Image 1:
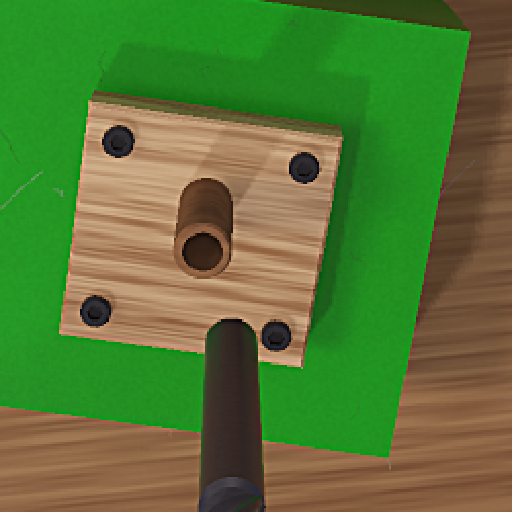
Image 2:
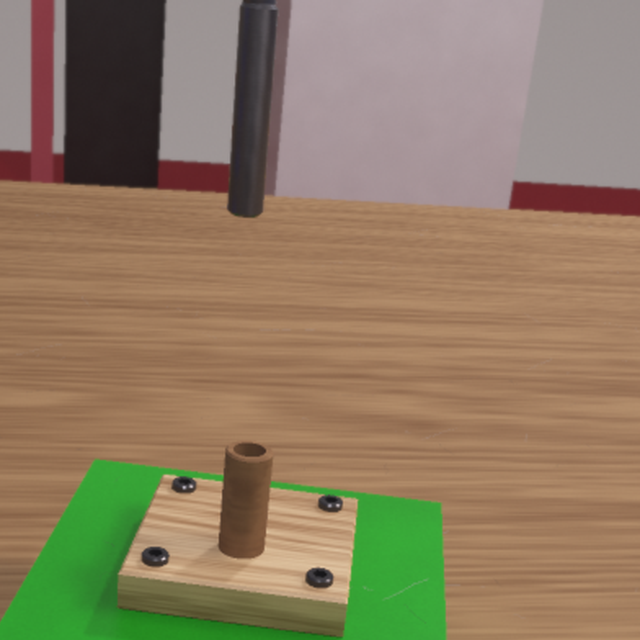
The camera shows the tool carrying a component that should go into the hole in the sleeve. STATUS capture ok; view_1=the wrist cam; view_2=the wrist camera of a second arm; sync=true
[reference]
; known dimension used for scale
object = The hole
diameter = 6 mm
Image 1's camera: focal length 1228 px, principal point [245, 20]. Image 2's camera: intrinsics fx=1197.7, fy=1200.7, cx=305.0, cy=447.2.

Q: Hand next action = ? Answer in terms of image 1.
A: Move the component 4.0 mm left and 8.5 mm away from the camera. Then push it straight in.
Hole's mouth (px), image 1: [202, 252]
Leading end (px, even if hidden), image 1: [231, 340]
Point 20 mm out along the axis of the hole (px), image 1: [198, 311]
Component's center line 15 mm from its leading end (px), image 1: [231, 411]
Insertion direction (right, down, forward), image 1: [-0.01, -0.20, 0.98]
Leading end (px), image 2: [244, 213]
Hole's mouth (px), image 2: [249, 449]
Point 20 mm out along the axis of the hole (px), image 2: [258, 345]
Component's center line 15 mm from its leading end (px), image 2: [251, 116]
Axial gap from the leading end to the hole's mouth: 44.8 mm
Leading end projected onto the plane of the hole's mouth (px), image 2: [225, 468]
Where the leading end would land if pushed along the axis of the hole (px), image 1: [232, 197]
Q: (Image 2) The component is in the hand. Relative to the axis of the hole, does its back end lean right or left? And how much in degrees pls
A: 0.4° left
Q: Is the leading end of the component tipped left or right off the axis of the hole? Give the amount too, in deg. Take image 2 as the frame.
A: 0.4° right
